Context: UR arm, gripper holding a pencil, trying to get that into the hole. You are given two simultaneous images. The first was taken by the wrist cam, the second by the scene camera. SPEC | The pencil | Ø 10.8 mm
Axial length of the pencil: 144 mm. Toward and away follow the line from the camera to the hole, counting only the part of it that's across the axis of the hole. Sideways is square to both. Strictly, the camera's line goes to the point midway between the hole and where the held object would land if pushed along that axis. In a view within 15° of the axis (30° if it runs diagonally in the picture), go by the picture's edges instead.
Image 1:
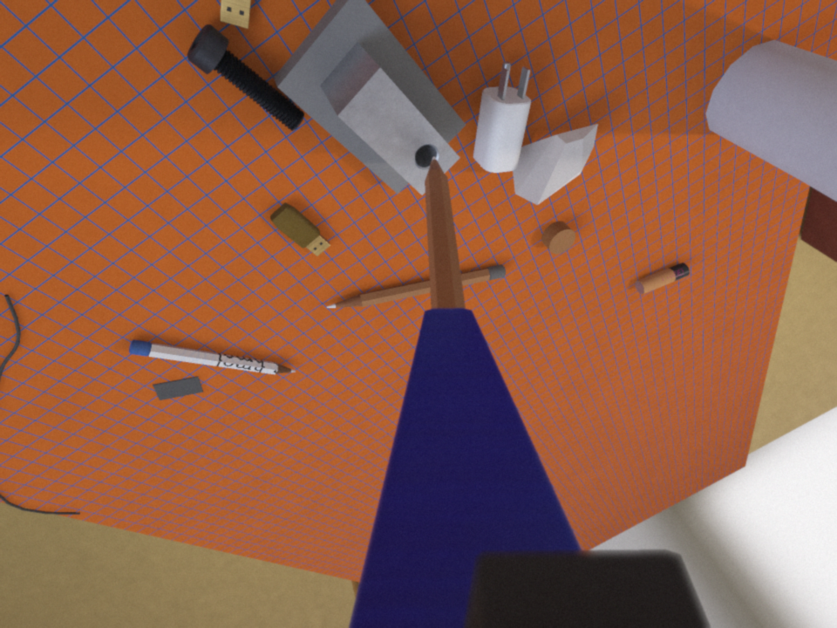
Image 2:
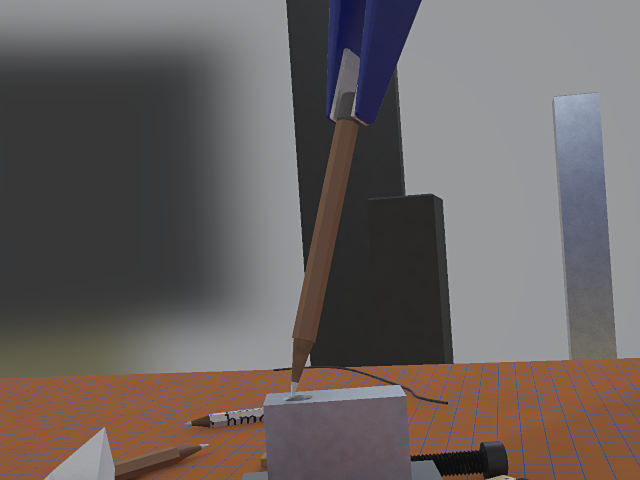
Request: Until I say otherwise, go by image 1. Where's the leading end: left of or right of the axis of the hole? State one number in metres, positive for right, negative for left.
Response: 0.0027
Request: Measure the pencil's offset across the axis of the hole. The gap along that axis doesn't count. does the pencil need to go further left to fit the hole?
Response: yes
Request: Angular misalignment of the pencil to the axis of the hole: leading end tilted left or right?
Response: Right
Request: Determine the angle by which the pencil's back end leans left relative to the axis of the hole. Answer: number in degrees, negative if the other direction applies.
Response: 12.4
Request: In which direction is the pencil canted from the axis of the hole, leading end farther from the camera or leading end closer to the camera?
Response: Farther
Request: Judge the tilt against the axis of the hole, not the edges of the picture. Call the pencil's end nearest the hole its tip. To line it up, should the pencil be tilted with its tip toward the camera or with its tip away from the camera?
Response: Tilt it 14.6° with its tip toward the camera.
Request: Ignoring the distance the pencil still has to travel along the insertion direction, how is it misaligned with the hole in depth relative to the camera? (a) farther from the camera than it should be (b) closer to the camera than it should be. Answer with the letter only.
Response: a
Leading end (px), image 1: (433, 157)
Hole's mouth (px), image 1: (426, 157)
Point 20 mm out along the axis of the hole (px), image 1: (440, 175)
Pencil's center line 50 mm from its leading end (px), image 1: (438, 204)
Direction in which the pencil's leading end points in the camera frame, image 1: [-0.01, -0.66, 0.75]
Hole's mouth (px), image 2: (297, 398)
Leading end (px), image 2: (292, 396)
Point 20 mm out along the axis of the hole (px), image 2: (294, 353)
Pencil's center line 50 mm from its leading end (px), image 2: (314, 287)
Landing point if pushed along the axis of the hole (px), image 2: (292, 399)
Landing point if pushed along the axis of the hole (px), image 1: (433, 156)
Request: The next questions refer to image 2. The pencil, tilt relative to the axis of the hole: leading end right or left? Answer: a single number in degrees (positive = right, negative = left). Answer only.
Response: -15.6
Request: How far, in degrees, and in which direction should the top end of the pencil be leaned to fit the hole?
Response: 15.6° to the left
